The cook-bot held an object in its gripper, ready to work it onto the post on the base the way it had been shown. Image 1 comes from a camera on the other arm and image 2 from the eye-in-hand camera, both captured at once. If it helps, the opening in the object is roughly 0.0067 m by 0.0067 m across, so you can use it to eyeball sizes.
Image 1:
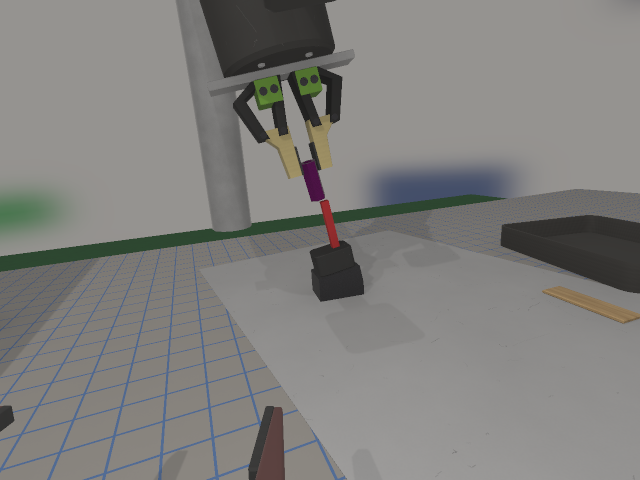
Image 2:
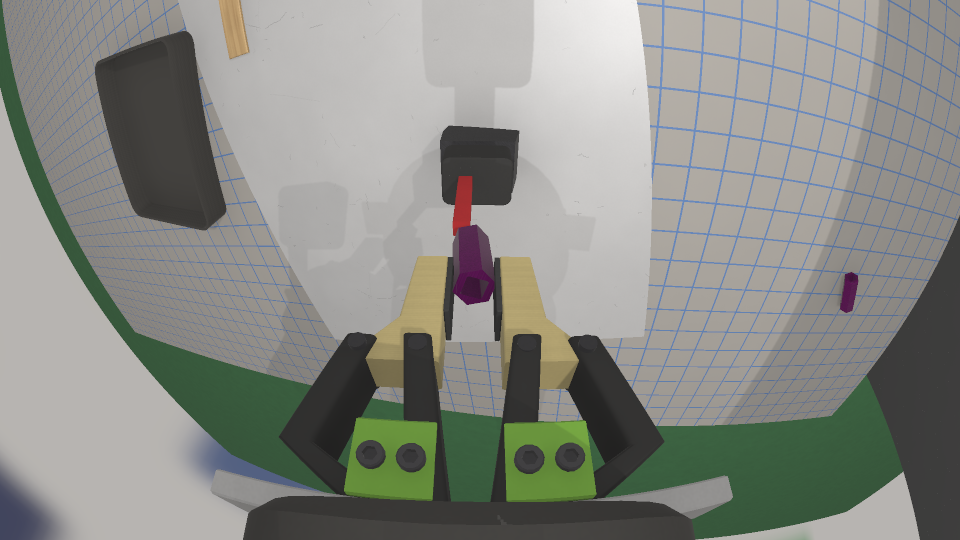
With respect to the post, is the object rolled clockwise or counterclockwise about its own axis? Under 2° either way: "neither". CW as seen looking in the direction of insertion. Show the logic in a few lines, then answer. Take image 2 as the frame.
Across its leading end, its midline runs from [455, 235] to [485, 244]
Matched to the post, that would run from [454, 240] to [486, 239]
So it's rolled about 20° clockwise
Answer: Clockwise
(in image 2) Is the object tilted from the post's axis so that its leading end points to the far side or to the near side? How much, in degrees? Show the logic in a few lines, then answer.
Leading end at [470, 239]
30 mm back along its center line: [474, 285]
If it were straight, that would be at [467, 294]
The difference has a component of 9.0 px to the near side
At about 2.49 px/mm, that's 9.0 / 2.49 = 3.6 mm
Its tail end leans asin(3.6 / 30) = 7° that way, so its leading end points to the far side
Answer: Far side, 7°
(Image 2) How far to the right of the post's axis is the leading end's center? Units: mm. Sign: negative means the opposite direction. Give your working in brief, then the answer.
Leading end at [470, 239], post at [461, 228]
Gap along the axis ≈ 2.4 mm
Pushed straight on, it lands at [470, 236]
Its miss has a component of 9.7 px right
Scale that way ≈ 2.71 px/mm
Offset = 9.7 / 2.71 = 3.6 mm
Answer: 3.6
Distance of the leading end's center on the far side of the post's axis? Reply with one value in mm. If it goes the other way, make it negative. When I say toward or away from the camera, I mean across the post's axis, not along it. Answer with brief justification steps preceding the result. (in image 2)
Image 2: leading end at [470, 239], post at [461, 228]
Image 1: leading end at [318, 198], post at [323, 200]
Let g be the gap along the axis, d the offset away from image 2's camera, and s the offset to the right in image 2
s ≈ 3.6 mm
In image 2 it looks 3.7 mm out along the axis: 0.54 g + 0.84 d - 0.02 s = 3.7
In image 1 it looks 2.8 mm out along the axis: 0.98 g + 0.18 d - 0.03 s = 2.8
Solving: g = 2.4 mm, d = 2.9 mm
Answer: 2.9
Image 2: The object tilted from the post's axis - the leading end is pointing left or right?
Left
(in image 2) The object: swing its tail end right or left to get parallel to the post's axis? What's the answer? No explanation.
Left
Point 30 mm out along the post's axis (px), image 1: [314, 164]
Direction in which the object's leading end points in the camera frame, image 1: [0.27, 0.87, 0.42]
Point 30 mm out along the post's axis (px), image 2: [456, 281]
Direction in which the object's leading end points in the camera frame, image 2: [-0.06, -0.54, 0.84]
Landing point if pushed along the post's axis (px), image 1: [319, 201]
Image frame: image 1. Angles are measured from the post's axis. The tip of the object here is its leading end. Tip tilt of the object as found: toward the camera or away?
As found, the tip is tilted 7° away from the camera.
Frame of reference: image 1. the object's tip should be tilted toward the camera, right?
yes
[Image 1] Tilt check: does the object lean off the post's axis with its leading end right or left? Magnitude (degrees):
Right, 2°
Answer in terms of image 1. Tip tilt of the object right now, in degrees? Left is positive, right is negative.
-2°
